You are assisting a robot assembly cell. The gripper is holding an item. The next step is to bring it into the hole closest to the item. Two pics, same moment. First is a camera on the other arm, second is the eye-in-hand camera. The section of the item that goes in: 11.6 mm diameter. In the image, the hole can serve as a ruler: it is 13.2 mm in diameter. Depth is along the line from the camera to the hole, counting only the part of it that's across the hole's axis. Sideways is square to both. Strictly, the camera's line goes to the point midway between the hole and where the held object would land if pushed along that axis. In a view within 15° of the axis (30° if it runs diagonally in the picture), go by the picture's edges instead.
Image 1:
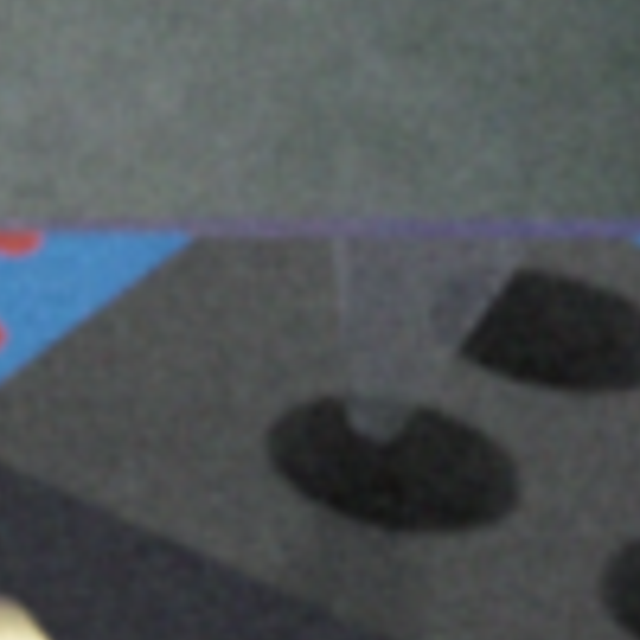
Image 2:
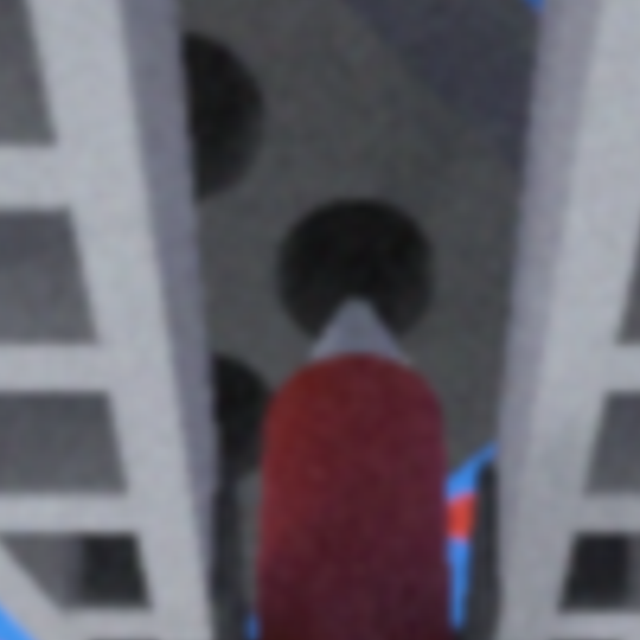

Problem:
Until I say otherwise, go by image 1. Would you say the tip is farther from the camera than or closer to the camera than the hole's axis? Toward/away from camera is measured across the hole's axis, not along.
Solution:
farther
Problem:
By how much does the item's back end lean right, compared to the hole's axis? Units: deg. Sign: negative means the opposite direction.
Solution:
0
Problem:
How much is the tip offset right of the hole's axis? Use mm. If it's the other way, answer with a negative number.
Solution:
-1.5
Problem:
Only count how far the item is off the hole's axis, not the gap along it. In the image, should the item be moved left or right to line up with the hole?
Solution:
Right
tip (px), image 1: (373, 426)
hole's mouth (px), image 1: (393, 463)
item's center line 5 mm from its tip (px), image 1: (394, 349)
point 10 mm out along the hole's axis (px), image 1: (437, 305)
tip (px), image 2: (356, 314)
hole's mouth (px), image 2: (355, 275)
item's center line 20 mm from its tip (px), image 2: (355, 452)
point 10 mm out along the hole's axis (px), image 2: (355, 340)
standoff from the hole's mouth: 0.2 mm
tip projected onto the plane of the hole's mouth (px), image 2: (356, 313)
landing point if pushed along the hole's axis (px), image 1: (372, 428)
